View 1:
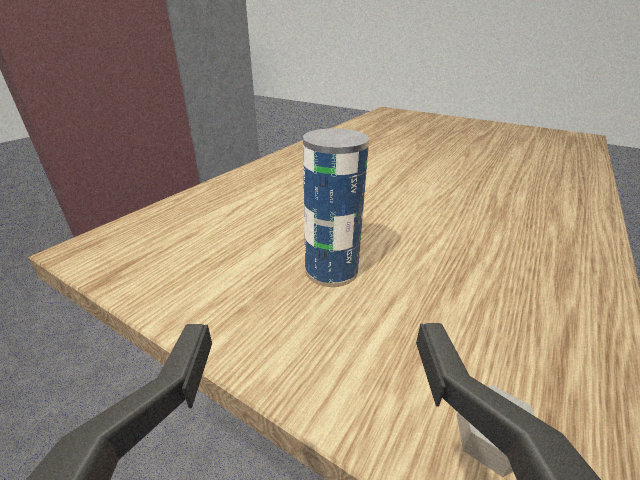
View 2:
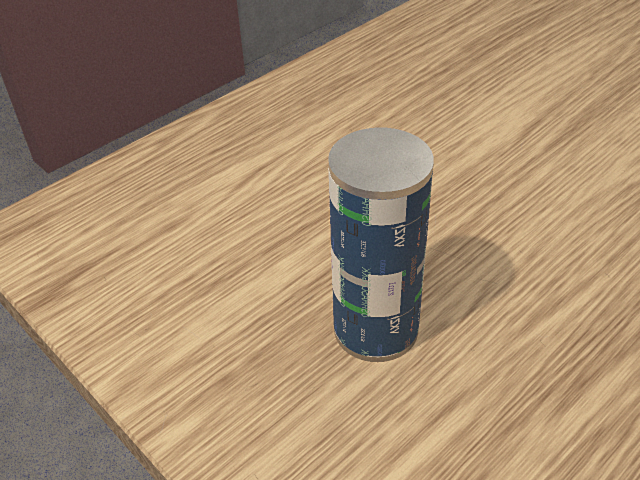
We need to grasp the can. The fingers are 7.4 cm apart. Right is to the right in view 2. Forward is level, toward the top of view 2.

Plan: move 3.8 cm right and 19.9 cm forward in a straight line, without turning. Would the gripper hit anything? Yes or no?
Yes
